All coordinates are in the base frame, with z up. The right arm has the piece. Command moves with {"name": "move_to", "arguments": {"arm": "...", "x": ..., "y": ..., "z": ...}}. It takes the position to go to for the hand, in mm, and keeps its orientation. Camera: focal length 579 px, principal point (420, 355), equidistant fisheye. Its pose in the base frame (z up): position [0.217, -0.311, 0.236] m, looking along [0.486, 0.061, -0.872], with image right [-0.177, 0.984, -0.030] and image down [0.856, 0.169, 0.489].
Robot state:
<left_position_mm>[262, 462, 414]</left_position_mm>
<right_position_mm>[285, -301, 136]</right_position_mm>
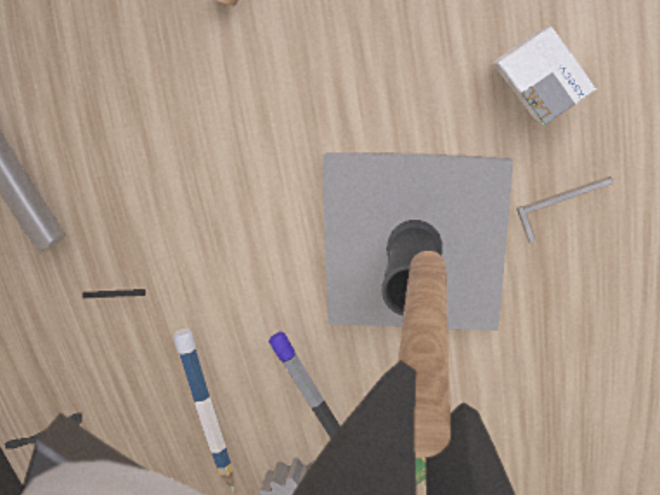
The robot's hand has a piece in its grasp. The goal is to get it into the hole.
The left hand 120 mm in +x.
{"name": "move_to", "arguments": {"arm": "left", "x": 382, "y": 462, "z": 414}}
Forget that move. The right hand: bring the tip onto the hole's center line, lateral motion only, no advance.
{"name": "move_to", "arguments": {"arm": "right", "x": 295, "y": -306, "z": 136}}
